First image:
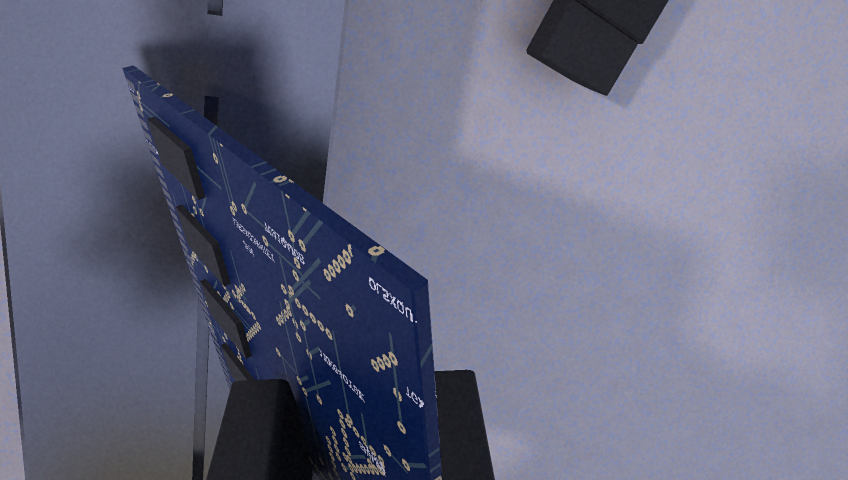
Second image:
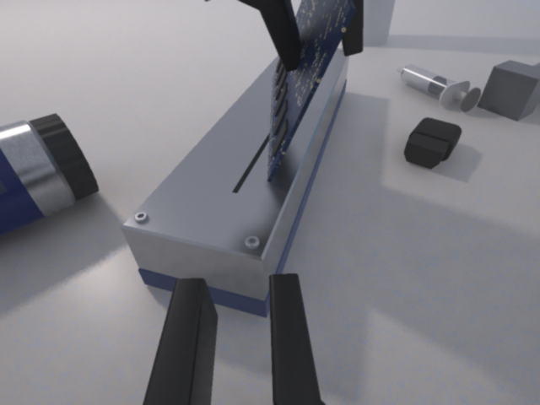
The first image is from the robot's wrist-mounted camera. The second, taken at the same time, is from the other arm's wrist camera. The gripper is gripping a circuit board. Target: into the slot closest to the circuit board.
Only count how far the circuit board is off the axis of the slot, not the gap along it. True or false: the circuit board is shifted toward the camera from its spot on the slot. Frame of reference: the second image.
False

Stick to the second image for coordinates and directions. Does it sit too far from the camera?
Yes.

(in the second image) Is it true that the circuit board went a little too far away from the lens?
Yes

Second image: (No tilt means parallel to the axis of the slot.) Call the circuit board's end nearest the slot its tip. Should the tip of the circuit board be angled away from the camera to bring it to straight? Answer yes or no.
no

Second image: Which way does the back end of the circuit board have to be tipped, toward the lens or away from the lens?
Away from the lens

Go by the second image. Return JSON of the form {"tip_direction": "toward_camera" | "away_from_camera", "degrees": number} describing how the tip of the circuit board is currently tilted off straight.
{"tip_direction": "away_from_camera", "degrees": 8}

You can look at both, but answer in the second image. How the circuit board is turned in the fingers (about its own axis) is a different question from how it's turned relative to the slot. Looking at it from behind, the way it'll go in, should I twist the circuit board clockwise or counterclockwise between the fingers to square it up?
clockwise

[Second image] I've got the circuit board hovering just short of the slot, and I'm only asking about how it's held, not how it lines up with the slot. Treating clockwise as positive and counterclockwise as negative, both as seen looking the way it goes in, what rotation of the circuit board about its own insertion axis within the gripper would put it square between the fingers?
2°

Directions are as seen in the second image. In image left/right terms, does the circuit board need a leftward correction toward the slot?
Yes

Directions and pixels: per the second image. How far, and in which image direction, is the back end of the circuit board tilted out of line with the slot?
20° to the right

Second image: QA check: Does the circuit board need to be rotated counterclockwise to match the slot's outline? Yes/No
No

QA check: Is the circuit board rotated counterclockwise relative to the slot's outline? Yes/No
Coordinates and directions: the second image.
Yes
